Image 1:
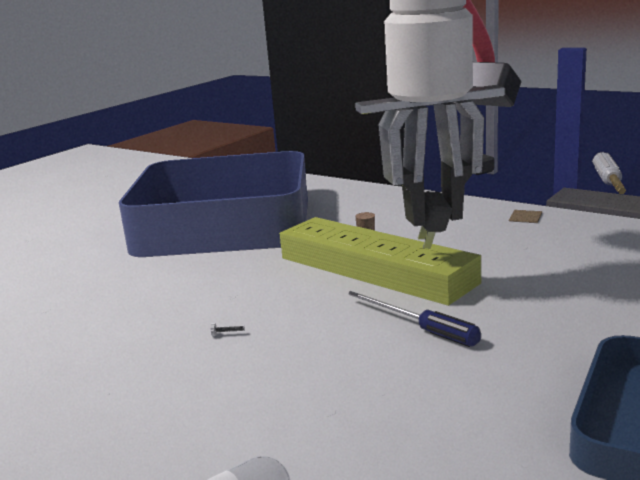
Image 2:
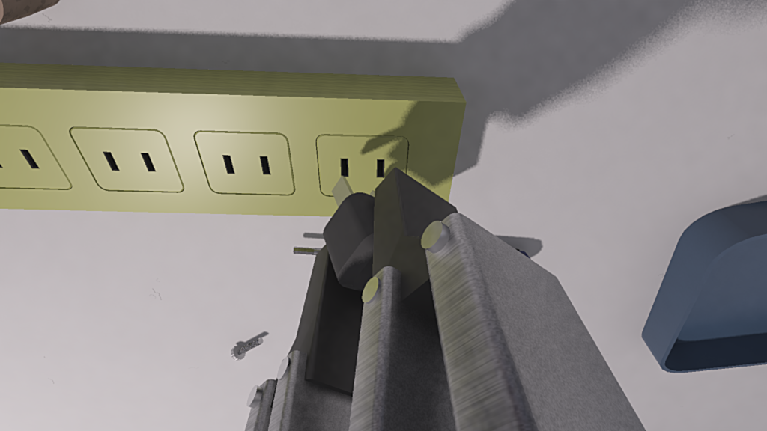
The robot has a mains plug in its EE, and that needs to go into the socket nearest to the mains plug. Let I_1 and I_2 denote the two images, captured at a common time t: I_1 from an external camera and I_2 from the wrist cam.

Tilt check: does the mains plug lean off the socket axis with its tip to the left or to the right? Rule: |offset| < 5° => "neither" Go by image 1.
left
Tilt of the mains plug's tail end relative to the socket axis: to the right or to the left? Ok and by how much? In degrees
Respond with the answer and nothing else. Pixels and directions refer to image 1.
right, 16°
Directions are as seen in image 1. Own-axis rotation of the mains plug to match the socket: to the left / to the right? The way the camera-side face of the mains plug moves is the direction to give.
right
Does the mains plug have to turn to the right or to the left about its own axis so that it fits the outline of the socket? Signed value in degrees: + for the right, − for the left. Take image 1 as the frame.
+35
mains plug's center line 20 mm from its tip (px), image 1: (430, 222)
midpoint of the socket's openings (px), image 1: (428, 256)
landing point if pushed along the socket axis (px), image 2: (355, 172)
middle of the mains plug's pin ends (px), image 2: (353, 190)
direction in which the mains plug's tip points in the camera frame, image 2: [-0.33, -0.58, 0.74]
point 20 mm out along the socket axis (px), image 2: (359, 201)
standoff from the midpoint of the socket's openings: 11 mm
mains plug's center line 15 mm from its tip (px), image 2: (367, 216)
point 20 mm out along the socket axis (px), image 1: (427, 233)
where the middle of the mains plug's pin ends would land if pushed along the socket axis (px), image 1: (424, 257)
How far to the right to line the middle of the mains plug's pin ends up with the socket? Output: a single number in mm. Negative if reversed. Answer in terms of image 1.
+3
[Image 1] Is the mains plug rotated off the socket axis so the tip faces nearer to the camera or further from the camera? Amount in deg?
further, 10°
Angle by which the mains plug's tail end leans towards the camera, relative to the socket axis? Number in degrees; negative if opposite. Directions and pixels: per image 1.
+10
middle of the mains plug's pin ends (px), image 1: (423, 243)
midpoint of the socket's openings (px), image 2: (362, 168)
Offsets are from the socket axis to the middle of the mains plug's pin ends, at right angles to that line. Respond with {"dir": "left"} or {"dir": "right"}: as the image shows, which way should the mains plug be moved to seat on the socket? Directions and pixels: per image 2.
{"dir": "right"}
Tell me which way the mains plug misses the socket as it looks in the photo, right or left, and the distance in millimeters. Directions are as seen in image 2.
Left, 2 millimeters
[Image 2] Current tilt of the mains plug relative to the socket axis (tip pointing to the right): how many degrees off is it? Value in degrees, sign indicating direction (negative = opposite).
-19
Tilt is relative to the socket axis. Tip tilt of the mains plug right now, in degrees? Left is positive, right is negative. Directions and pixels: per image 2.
+19°
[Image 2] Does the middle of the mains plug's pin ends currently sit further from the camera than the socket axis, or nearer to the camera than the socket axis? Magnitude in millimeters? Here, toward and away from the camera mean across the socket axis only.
further, 2 mm
